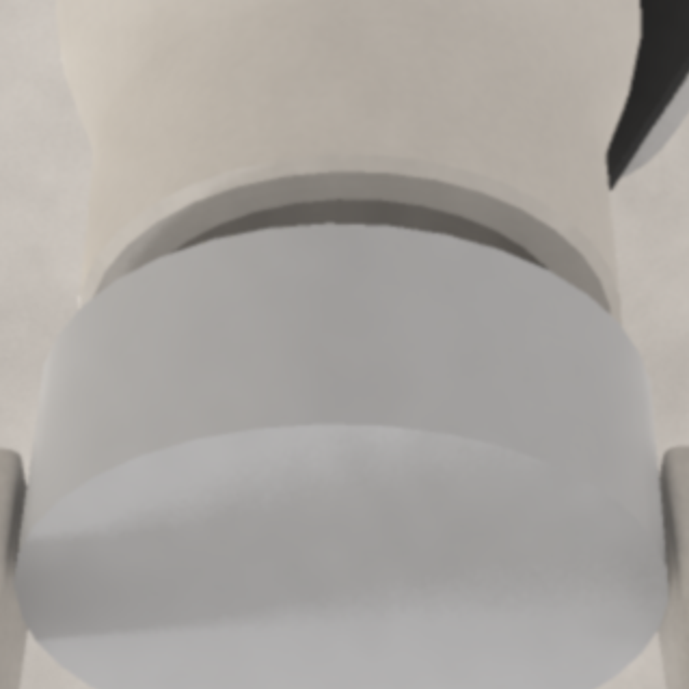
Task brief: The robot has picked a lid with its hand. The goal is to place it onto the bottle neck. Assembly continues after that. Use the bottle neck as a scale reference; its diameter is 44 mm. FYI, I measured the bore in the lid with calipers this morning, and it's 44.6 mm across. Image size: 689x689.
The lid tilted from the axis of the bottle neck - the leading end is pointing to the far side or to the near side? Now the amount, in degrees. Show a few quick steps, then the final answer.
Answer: Leading end at [348, 416]
10 mm back along its center line: [345, 525]
If it were straight, that would be at [348, 525]
The difference has a component of 0.4 px to the near side
At about 6.8 px/mm, that's 0.4 / 6.8 = 0.1 mm
Its tail end leans asin(0.1 / 10) = 1° that way, so its leading end points to the far side
Answer: 1° to the far side
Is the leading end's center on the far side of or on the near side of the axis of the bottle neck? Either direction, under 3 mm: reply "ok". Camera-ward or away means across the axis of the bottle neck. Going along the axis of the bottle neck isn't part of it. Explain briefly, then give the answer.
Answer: Leading end at [348, 416], bottle neck at [352, 343]
Gap along the axis ≈ 7.1 mm
Pushed straight on, it lands at [348, 343]
Its miss has a component of 0.2 px to the far side
Scale that way ≈ 7.28 px/mm
Offset = 0.2 / 7.28 = 0.0 mm
Answer: ok
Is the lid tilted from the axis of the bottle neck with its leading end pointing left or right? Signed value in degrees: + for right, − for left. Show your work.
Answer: Leading end at [348, 416]
10 mm back along its center line: [345, 525]
If it were straight, that would be at [348, 525]
The difference has a component of 2.7 px left
At about 13.2 px/mm, that's 2.7 / 13.2 = 0.2 mm
Its tail end leans asin(0.2 / 10) = 1° that way, so its leading end points right
Answer: 1
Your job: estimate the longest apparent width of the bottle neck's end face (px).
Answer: 523
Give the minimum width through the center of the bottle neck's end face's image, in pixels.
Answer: 308
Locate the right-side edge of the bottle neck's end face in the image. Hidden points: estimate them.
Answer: [610, 342]
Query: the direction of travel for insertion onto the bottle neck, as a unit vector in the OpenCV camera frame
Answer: [-0.04, -0.80, 0.59]
